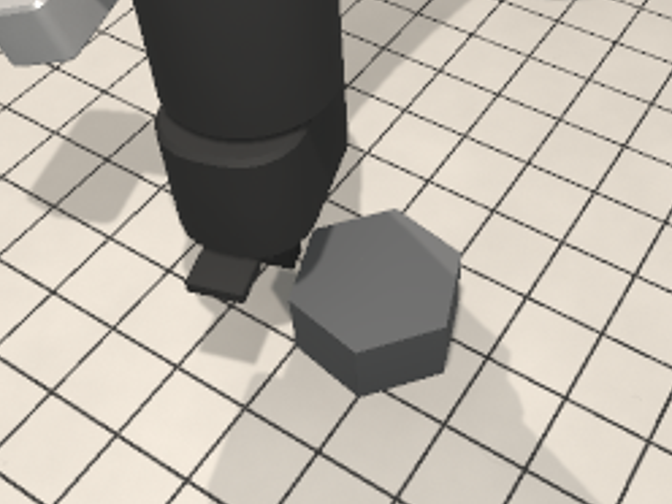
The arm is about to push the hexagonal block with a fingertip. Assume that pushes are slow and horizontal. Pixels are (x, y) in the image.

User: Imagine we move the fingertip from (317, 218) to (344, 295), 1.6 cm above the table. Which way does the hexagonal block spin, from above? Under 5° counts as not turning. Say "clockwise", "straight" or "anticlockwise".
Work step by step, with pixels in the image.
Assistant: In the image, it goes mostly down.
The center of mass is at (377, 300).
The push's line passes left of the center of mass.
Pushing down, left of the center of mass, turns it counterclockwise.
Answer: anticlockwise
